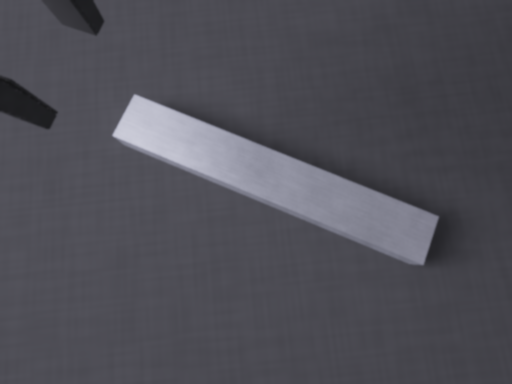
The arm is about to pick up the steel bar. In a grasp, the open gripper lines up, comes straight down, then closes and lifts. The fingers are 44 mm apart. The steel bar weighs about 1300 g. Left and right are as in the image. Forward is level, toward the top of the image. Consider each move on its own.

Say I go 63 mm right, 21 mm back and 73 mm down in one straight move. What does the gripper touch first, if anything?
Nothing

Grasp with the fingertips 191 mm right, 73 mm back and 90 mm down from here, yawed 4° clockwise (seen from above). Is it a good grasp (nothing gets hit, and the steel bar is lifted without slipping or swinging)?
No

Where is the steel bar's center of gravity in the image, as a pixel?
(270, 178)

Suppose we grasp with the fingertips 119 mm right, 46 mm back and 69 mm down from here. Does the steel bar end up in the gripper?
No

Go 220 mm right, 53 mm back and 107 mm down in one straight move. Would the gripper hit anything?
Yes

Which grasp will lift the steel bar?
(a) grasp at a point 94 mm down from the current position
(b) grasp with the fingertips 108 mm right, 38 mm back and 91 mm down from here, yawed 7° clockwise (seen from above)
(b)

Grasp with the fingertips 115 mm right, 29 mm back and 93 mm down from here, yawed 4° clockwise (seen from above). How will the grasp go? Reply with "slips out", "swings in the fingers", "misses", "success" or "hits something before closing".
hits something before closing

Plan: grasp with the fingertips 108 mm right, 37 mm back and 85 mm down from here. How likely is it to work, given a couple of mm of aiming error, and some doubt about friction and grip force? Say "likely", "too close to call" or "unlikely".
too close to call

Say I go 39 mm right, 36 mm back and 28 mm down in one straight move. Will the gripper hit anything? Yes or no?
No
